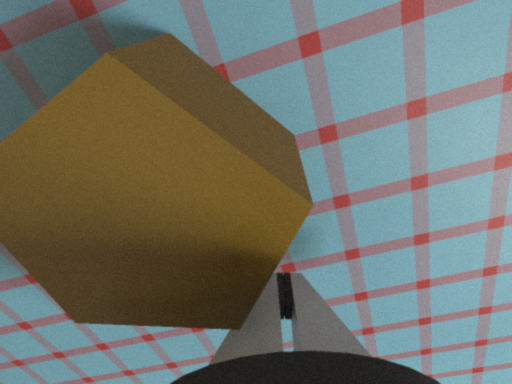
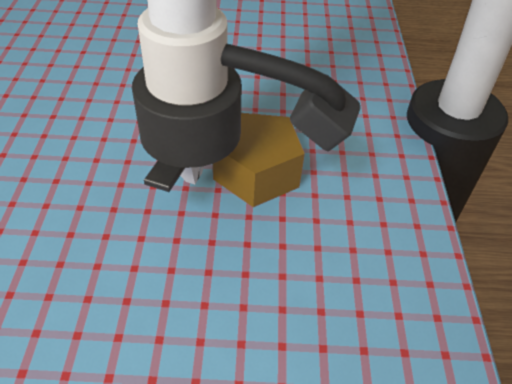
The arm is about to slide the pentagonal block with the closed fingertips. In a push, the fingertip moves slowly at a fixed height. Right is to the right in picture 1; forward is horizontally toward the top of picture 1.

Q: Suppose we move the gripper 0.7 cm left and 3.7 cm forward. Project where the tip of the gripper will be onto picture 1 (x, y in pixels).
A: (266, 196)

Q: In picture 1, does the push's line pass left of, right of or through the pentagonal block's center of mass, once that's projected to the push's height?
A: Right of it

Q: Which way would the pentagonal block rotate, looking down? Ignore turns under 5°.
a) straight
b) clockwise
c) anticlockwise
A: c
